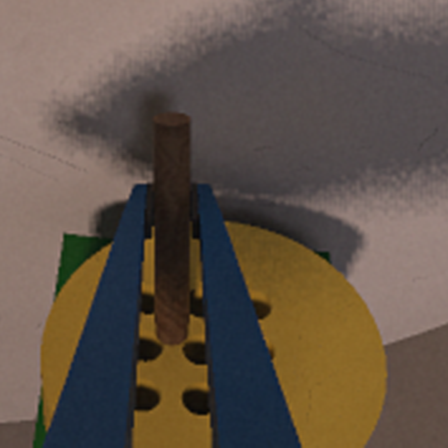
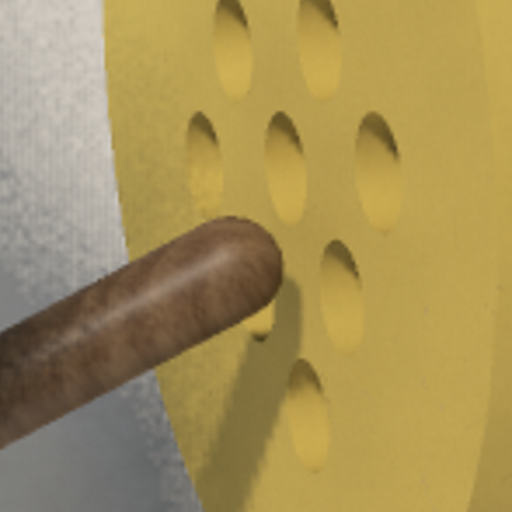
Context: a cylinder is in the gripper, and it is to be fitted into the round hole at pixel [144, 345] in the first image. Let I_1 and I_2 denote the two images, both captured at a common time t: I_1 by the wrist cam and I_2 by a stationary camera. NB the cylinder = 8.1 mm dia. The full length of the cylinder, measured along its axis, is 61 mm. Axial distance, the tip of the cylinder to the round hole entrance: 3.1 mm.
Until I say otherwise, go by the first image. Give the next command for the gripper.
Swing the cylinder's back end 11.0° right and 26.0° to the near side, pivoting on its tip. Shift the cylinder 6.2 mm left and 1.3 mm to the near side. Then guide it straight in.

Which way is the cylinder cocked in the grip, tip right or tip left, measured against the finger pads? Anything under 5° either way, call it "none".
none
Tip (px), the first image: (172, 342)
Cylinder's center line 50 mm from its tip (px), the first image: (172, 165)
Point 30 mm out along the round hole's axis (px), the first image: (156, 291)
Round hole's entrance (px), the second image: (341, 298)
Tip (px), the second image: (276, 243)
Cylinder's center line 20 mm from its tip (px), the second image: (45, 366)
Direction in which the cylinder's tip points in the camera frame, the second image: [0.86, -0.48, -0.16]
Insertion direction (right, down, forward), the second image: [0.99, -0.10, 0.10]
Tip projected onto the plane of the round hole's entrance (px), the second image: (314, 239)
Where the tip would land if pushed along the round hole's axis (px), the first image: (170, 347)
